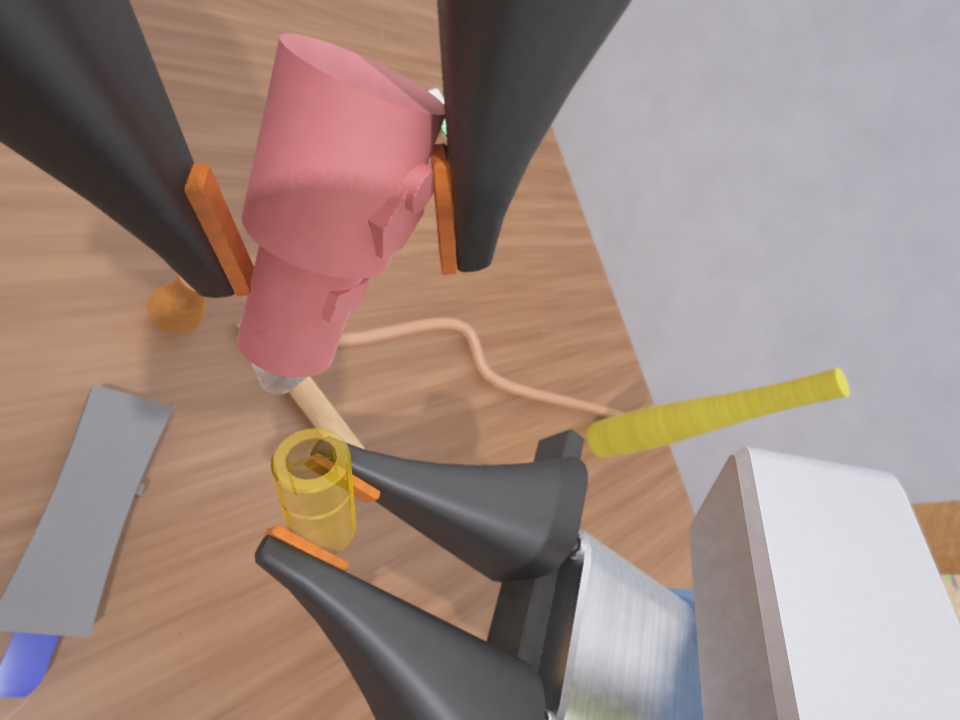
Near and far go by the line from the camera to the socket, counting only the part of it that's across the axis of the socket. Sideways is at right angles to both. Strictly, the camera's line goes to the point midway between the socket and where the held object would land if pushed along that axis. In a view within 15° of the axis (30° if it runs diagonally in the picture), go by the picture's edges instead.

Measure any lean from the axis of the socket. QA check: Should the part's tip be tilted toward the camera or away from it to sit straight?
The tip should be tilted 4° away from the camera.

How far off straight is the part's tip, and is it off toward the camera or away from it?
4°, toward the camera

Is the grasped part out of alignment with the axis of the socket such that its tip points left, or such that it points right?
left

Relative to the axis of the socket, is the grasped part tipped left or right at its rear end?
right

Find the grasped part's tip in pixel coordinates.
(275,384)

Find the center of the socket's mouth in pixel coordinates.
(310,458)

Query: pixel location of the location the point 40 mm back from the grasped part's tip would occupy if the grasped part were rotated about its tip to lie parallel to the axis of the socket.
(206,65)

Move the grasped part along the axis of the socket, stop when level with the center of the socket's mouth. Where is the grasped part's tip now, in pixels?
(292,458)

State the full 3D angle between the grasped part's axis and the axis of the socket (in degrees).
21°
